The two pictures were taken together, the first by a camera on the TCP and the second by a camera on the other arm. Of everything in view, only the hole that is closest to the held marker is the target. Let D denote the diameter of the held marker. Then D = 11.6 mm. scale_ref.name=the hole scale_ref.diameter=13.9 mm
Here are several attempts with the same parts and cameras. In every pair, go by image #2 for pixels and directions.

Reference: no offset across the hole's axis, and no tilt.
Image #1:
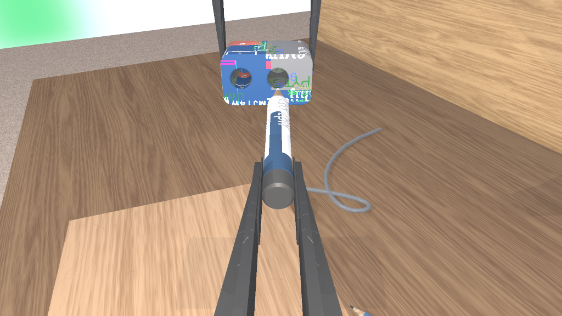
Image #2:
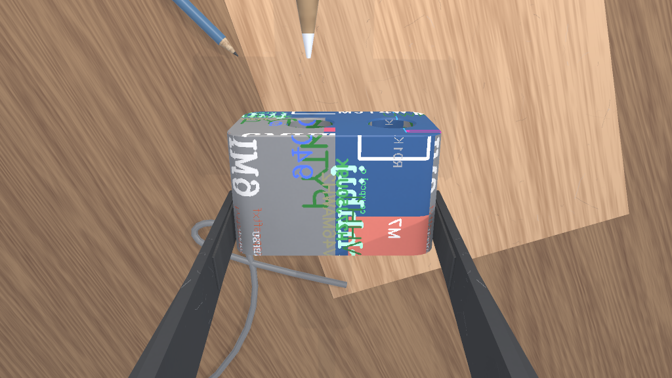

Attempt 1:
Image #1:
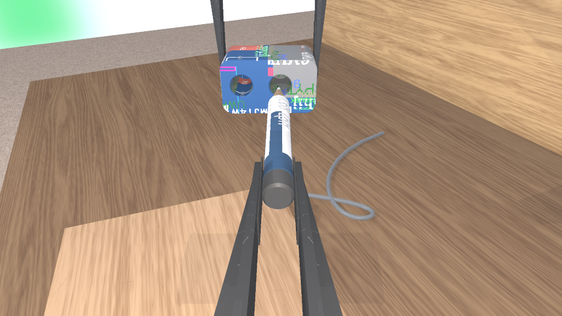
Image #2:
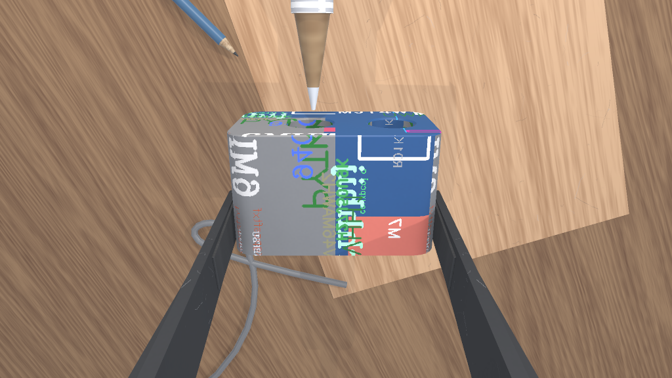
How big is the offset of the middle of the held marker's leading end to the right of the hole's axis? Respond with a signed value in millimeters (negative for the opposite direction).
1.1
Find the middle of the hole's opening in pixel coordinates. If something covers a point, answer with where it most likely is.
(309, 122)
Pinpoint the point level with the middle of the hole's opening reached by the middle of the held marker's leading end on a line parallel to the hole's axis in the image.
(313, 122)
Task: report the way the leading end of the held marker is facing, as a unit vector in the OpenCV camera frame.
[0.00, 0.94, 0.35]

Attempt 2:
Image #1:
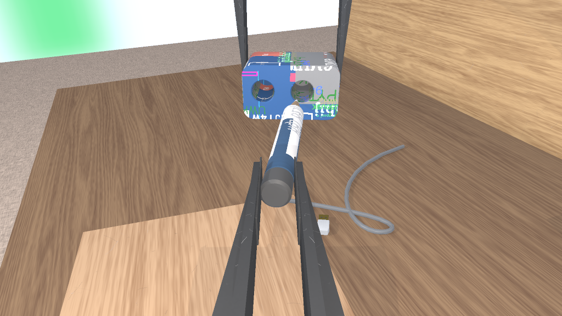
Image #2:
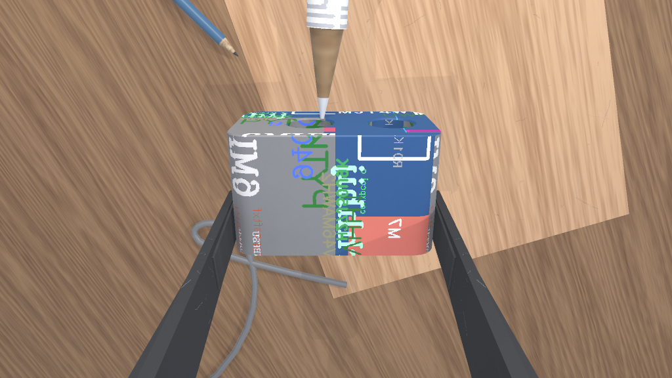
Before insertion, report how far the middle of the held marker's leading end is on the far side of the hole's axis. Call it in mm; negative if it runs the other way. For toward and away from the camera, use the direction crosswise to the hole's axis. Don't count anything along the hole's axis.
5.2
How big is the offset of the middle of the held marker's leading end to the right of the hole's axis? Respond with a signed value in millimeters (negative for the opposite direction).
3.7
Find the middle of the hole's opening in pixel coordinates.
(309, 122)
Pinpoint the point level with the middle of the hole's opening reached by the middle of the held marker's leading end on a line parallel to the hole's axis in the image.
(322, 119)
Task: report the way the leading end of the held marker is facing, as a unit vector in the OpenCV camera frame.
[-0.06, 0.92, 0.39]

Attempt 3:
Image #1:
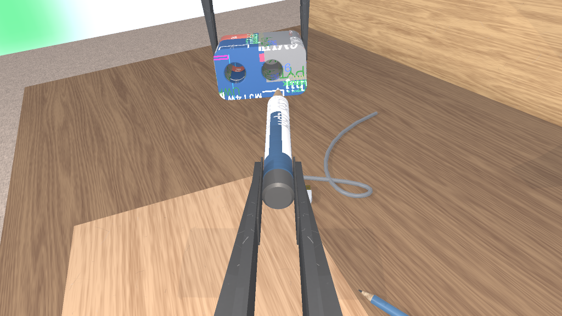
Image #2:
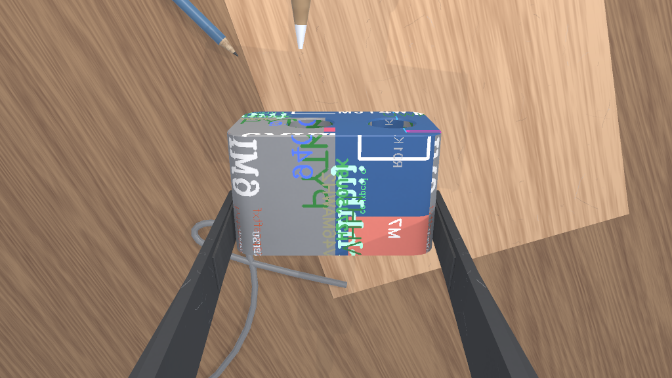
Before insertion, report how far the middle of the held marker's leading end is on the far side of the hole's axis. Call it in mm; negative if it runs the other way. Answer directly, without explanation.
4.6
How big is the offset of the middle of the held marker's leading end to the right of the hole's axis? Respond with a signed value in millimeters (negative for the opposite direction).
-2.3
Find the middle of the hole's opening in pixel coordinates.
(309, 122)
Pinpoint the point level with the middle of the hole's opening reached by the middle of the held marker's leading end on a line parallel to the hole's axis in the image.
(302, 119)
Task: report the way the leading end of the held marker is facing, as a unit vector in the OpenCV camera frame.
[-0.04, 0.93, 0.37]

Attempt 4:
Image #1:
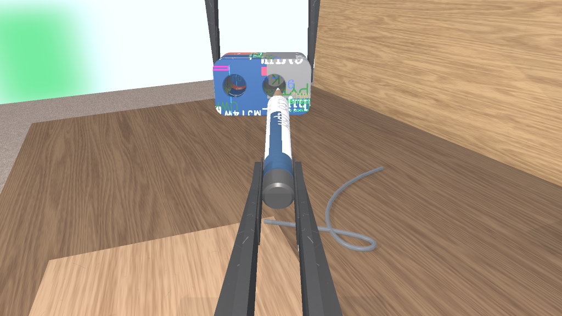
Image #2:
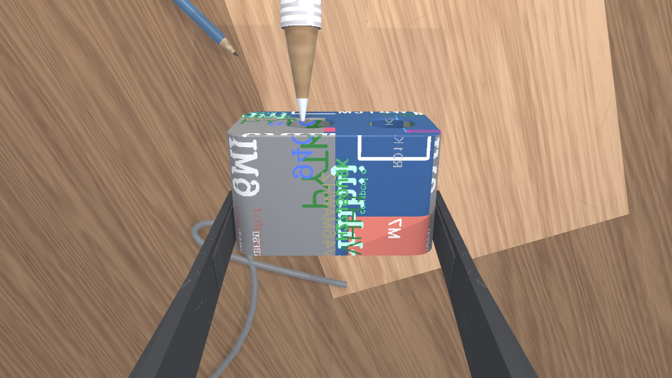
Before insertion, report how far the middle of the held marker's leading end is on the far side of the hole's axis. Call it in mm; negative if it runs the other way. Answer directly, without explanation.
1.6
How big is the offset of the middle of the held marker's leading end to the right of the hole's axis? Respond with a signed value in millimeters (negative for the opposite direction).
-2.1
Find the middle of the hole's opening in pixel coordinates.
(309, 122)
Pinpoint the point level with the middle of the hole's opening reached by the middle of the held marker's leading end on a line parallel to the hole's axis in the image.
(302, 121)
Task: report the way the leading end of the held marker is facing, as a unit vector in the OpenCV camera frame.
[0.00, 0.98, 0.21]

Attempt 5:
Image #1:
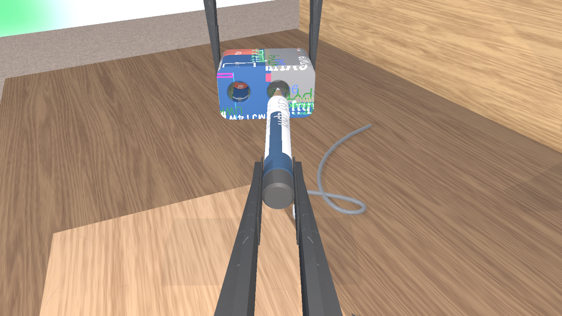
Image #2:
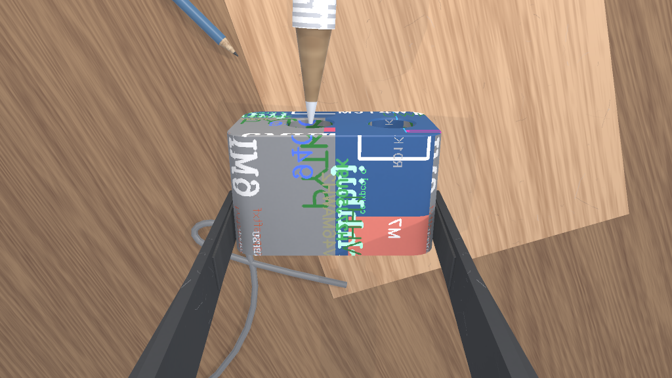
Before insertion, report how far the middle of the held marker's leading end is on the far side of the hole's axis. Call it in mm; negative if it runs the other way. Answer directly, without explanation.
-1.9
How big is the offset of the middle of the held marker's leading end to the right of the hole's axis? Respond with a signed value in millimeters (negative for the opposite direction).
0.2
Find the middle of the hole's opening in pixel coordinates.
(309, 122)
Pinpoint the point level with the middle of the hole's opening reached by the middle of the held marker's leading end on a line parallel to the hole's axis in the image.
(310, 124)
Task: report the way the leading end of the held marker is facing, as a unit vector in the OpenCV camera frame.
[-0.05, 0.92, 0.38]
